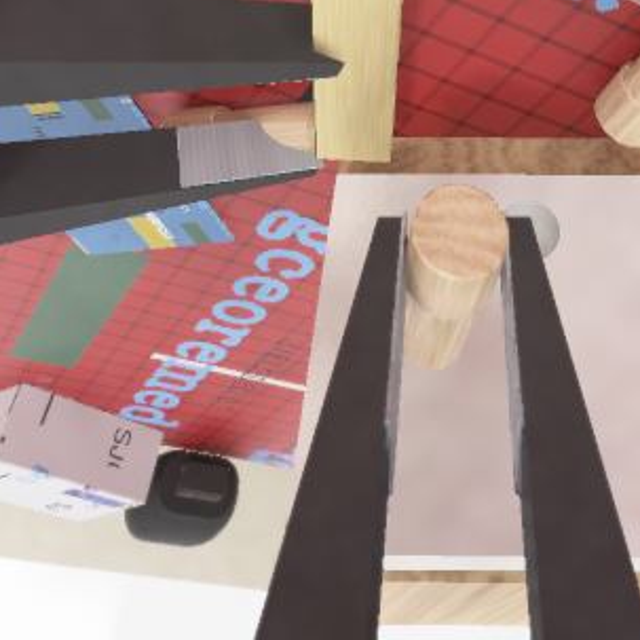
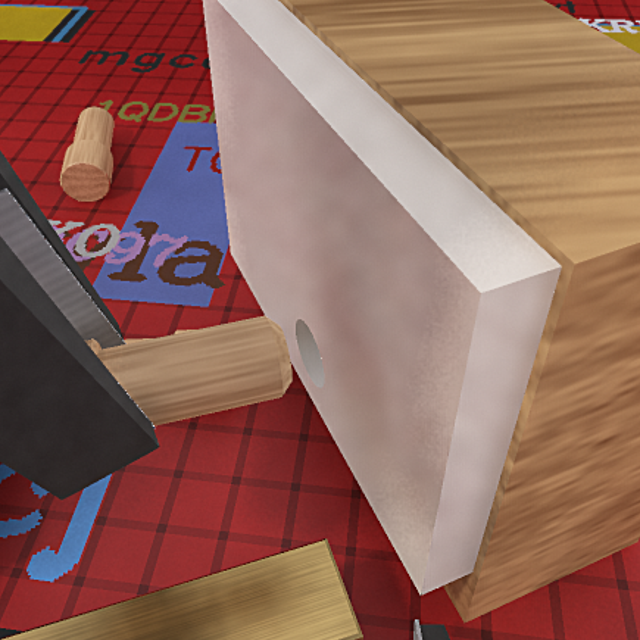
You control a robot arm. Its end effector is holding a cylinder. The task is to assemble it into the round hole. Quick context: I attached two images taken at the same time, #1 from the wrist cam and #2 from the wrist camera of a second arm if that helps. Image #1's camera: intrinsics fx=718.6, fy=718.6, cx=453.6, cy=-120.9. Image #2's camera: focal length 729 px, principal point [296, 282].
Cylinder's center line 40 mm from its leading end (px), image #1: [458, 236]
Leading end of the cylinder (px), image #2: [285, 353]
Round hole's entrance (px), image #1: [528, 229]
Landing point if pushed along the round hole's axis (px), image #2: [363, 327]
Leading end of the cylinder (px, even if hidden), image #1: [430, 337]
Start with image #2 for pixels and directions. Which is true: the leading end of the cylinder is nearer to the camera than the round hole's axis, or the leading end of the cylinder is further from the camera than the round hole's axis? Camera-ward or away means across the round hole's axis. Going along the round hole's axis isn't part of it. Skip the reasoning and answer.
Nearer
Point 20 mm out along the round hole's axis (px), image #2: [219, 383]
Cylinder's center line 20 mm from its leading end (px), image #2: [158, 381]
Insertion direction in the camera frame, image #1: [0.00, 0.80, 0.59]
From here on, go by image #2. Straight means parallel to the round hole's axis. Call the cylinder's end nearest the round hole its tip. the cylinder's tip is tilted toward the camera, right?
yes
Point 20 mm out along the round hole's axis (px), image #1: [534, 184]
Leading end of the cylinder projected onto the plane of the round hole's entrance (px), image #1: [431, 364]
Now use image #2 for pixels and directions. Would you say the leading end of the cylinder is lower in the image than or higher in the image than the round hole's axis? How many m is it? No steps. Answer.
Higher, 0.0014 m
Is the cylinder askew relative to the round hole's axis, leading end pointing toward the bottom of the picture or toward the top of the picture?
Down
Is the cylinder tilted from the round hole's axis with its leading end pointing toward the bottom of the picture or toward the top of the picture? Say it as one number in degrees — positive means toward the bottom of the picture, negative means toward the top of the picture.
6
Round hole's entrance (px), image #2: [309, 353]
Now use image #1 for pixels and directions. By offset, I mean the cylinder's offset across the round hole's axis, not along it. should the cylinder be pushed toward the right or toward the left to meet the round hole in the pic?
toward the right
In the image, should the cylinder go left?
No
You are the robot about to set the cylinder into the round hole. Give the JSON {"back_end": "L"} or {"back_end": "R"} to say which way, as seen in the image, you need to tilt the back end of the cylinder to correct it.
{"back_end": "L"}
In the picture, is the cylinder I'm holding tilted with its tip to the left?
Yes
